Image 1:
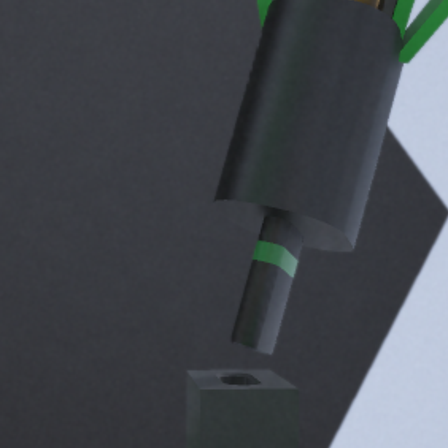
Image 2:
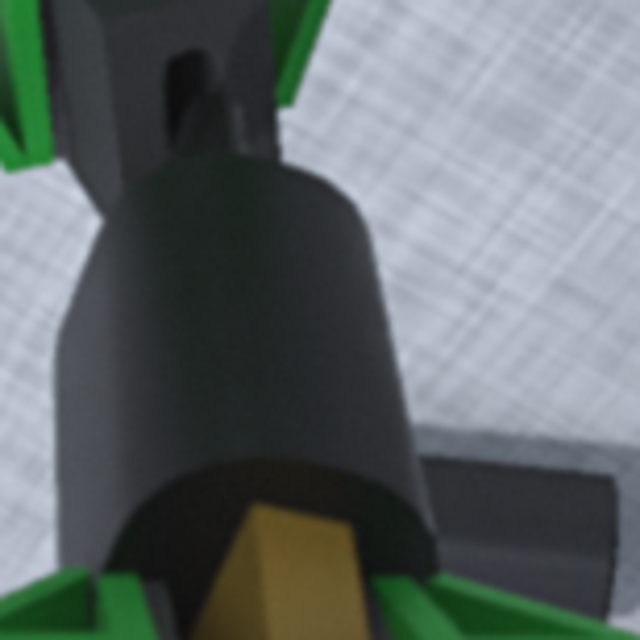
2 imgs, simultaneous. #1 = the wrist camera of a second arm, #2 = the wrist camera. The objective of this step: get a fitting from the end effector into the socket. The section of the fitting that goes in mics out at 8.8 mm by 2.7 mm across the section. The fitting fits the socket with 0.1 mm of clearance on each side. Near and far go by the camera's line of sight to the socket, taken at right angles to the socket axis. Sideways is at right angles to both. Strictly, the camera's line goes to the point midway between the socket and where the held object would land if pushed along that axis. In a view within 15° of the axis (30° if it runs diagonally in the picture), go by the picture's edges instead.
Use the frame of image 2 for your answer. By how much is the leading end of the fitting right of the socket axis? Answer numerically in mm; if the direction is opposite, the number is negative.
-1.2
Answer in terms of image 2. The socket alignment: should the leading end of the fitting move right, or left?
right
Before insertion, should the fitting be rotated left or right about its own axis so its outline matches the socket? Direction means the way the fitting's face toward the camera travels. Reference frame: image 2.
left
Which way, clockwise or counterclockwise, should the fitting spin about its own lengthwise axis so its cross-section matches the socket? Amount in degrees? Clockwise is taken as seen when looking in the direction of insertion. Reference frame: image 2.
counterclockwise, 23.5 deg
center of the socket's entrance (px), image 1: (237, 378)
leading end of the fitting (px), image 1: (251, 348)
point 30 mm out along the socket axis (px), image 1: (237, 69)
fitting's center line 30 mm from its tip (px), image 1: (331, 58)
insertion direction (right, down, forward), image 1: [0.00, 1.00, 0.02]
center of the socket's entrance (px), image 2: (198, 128)
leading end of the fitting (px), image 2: (193, 160)
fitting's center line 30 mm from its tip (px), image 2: (241, 583)
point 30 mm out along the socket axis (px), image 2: (444, 450)
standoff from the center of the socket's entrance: 2.9 mm
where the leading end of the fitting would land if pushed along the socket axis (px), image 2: (174, 134)
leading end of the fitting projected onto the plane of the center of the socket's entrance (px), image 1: (251, 378)
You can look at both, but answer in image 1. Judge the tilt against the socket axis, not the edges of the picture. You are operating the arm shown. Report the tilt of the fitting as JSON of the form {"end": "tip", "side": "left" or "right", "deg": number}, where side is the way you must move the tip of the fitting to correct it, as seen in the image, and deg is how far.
{"end": "tip", "side": "right", "deg": 15.3}
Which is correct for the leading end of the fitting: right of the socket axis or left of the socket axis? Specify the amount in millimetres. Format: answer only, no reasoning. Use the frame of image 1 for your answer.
right, 1.3 mm
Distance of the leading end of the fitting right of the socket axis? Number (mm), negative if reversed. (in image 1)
1.3
